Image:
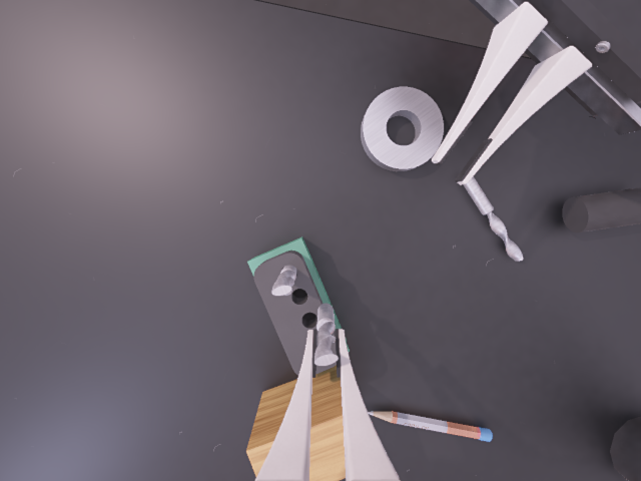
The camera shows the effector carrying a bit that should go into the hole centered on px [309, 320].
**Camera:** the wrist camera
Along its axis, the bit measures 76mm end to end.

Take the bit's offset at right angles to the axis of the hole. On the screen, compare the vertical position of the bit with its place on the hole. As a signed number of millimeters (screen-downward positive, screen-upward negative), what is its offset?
-7.5 mm
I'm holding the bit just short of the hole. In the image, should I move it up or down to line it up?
down
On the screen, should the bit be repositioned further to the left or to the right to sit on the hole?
It should be repositioned further to the left.
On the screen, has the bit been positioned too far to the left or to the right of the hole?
It has been positioned too far to the right.
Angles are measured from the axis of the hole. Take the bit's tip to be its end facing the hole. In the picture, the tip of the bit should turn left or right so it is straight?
left
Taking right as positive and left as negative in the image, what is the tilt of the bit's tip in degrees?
2°
